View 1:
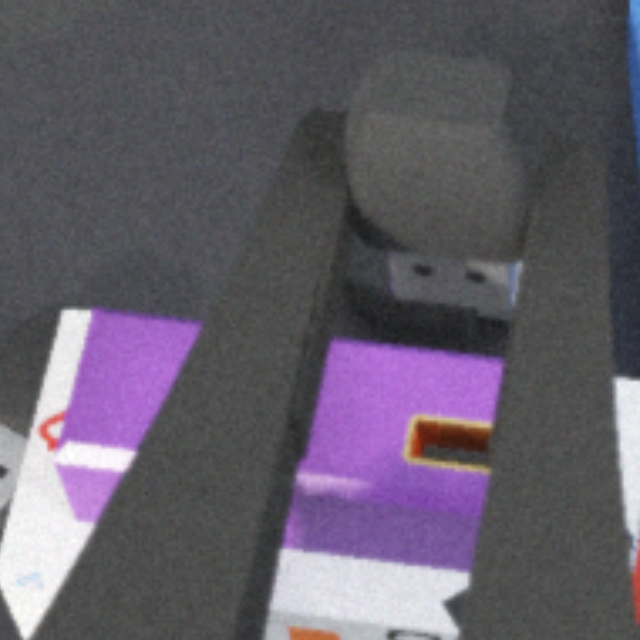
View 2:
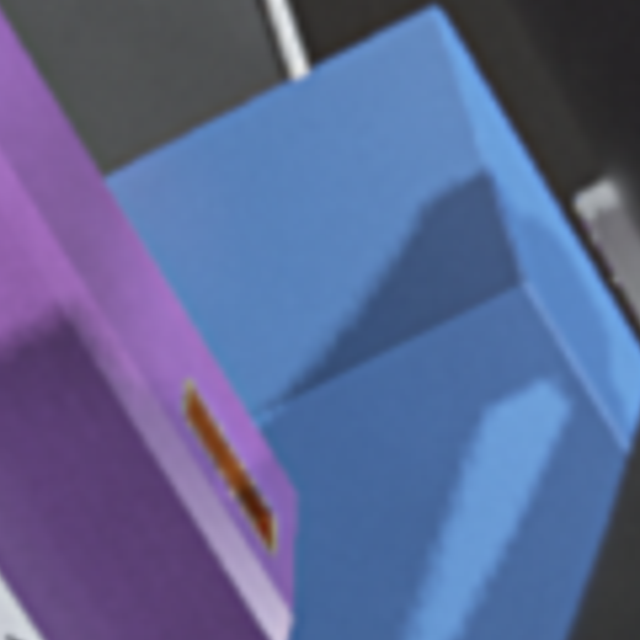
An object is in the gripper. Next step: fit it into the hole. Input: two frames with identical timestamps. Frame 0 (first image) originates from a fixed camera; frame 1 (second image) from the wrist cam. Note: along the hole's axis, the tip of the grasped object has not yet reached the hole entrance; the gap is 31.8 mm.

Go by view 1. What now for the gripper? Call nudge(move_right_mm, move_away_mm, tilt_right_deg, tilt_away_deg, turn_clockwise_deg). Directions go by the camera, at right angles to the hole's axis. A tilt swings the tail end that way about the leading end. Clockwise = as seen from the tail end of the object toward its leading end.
nudge(-0.2, 0.1, 0, 0, 0)
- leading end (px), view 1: (455, 287)
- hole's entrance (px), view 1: (467, 445)
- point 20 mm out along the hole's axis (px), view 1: (459, 349)
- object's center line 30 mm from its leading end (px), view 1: (439, 100)
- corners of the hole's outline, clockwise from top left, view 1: (416, 419), (525, 433), (518, 471), (408, 457)
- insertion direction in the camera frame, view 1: [0.02, 0.39, 0.92]
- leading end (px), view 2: (616, 276)
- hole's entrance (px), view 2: (230, 467)
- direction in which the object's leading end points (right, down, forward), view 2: [-0.88, 0.47, 0.11]
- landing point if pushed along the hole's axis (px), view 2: (231, 469)
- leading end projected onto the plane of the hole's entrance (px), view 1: (468, 446)
